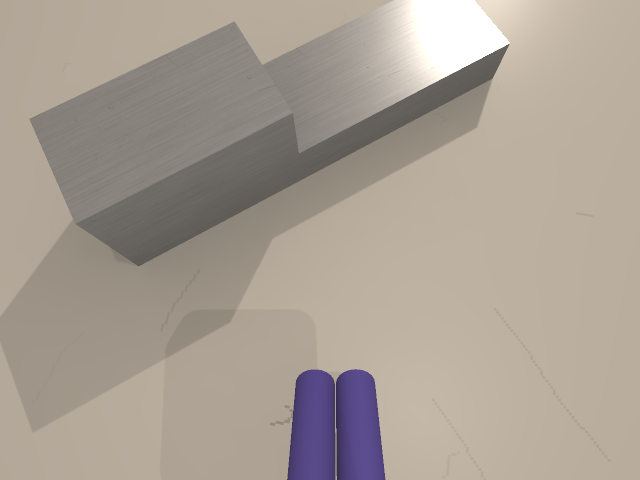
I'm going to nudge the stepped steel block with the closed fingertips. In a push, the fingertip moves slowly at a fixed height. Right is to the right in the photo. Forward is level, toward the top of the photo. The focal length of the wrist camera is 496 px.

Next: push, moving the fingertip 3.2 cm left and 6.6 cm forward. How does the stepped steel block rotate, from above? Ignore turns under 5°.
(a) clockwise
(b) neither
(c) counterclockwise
a
